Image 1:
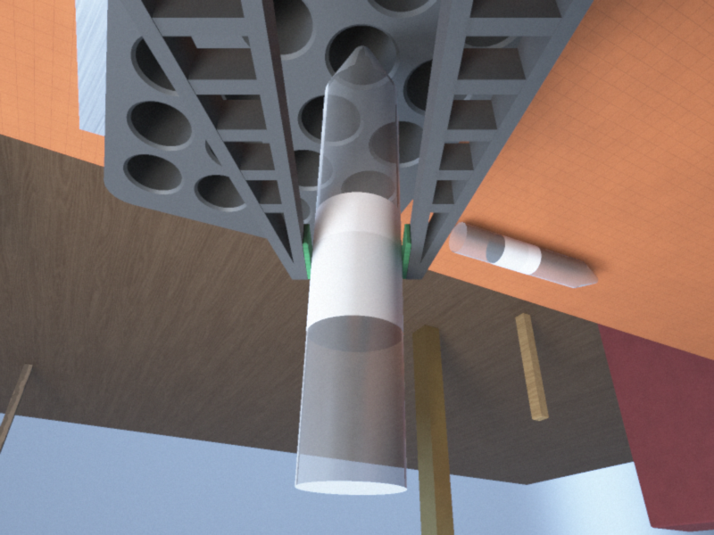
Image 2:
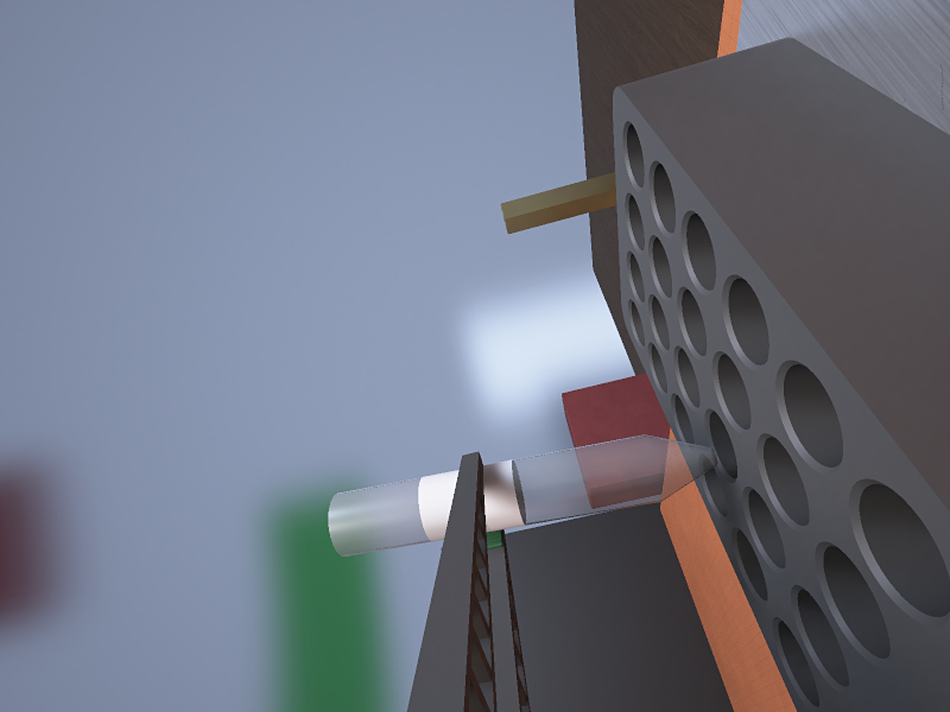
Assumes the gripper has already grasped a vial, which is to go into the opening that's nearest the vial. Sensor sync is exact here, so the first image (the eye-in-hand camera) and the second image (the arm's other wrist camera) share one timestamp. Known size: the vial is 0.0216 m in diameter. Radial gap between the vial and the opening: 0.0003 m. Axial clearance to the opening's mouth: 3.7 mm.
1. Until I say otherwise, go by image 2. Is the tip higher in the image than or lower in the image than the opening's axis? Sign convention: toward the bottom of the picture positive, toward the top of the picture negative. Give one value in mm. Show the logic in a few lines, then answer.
Tip at x=714, y=456, opening at x=720, y=445
Gap along the axis ≈ 3.7 mm
Pushed straight in, it lands at x=726, y=453
Its miss has a component of 9.6 px toward the bottom of the picture
Scale that way ≈ 3.24 px/mm
Offset = 9.6 / 3.24 = 3.0 mm
Final answer: 3.0
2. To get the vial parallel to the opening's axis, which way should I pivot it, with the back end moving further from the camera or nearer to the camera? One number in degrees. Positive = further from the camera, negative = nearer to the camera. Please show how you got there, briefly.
If it were straight, the vial would be seen about 75° from end-on
It's seen about 77° from end-on
Its back end leans 77 - 75 = 2° further from the camera, so its tip points nearer to the camera
Final answer: -2
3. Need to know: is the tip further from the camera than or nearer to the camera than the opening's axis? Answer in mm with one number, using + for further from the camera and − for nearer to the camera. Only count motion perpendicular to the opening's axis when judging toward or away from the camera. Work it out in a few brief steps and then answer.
Image 2: tip at x=714, y=456, opening at x=720, y=445
Image 1: tip at x=362, y=53, opening at x=362, y=59
Let g be the gap along the axis, d the offset away from image 2's camera, and s the offset downward in image 2
s ≈ 3.0 mm
In image 2 it looks 2.6 mm out along the axis: 0.96 g + 0.28 d = 2.6
In image 1 it looks 0.0 mm across the axis (right is positive): 0.63 d + 0.77 s = 0.0
Solving: g = 3.8 mm, d = -3.7 mm
Final answer: -3.7
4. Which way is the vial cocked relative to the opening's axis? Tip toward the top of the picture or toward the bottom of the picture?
down
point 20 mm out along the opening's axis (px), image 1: x=361, y=99
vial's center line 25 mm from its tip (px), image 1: x=360, y=110
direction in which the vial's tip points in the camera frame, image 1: [0.02, -0.87, 0.49]
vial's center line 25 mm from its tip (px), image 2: x=635, y=470
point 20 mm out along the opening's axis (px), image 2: x=658, y=459
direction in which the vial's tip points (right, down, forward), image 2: [0.97, -0.21, -0.14]
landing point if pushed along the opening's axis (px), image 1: x=362, y=46
